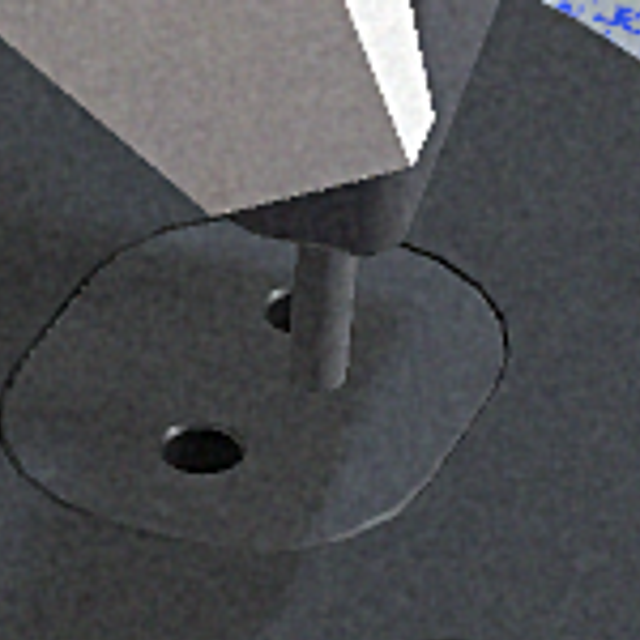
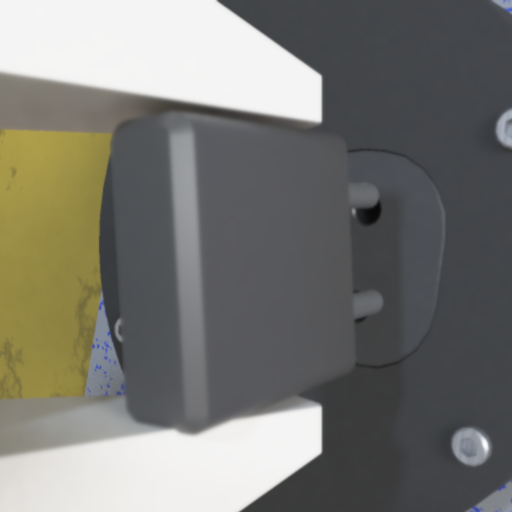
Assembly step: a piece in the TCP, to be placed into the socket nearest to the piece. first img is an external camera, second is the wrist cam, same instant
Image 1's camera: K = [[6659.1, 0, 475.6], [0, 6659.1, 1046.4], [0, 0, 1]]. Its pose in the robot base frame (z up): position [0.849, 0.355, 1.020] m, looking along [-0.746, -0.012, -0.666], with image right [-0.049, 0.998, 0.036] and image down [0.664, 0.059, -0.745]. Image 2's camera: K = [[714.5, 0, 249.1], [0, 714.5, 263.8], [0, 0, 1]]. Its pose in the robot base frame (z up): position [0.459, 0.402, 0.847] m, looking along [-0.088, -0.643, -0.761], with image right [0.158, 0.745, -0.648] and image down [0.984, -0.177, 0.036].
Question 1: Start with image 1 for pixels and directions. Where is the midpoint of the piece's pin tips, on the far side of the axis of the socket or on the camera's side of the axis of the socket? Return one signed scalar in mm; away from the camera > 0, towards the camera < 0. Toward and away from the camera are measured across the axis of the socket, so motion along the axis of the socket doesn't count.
0.4
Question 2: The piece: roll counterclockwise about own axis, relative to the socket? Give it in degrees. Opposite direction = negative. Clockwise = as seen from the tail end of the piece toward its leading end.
9
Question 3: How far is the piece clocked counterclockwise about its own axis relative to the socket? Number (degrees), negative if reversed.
9
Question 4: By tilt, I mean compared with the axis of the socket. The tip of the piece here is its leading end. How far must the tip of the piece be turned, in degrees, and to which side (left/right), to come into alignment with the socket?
3 degrees, right
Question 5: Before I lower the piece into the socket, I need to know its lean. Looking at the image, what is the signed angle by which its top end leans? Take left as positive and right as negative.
-3°
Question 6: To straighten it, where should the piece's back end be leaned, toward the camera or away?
It should be leaned away from the camera.
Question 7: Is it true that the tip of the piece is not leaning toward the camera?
Yes
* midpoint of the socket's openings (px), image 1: (254, 377)
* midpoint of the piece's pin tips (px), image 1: (347, 300)
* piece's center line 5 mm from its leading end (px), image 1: (352, 246)
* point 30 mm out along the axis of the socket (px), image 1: (260, 34)
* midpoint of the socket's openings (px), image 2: (360, 258)
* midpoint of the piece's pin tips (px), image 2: (371, 248)
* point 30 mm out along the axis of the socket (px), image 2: (262, 264)
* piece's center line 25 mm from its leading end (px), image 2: (294, 258)
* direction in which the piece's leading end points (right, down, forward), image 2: [0.60, -0.08, 0.80]
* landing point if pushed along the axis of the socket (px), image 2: (390, 247)
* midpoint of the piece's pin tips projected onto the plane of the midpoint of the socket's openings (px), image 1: (344, 376)
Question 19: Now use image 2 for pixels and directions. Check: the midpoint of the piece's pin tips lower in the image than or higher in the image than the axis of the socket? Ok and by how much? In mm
1.7 mm higher
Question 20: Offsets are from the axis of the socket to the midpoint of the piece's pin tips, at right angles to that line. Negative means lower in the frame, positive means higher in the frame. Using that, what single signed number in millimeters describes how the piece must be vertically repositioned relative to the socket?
-1.7 mm
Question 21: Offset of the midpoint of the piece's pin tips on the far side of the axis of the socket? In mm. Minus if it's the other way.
-6.5
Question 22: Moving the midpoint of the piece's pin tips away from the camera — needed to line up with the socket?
yes
